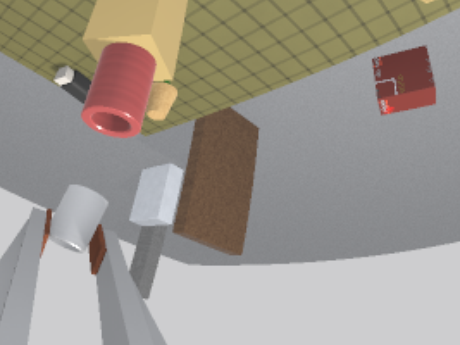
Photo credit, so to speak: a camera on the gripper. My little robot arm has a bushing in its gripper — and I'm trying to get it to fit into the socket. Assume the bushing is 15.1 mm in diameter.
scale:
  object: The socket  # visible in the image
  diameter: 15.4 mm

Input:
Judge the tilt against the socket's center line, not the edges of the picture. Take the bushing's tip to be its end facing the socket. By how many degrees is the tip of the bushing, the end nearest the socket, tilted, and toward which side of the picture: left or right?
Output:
8° to the right
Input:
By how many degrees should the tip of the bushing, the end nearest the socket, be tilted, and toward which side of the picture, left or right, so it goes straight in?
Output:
8° to the left
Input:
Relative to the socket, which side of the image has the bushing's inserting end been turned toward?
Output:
Right
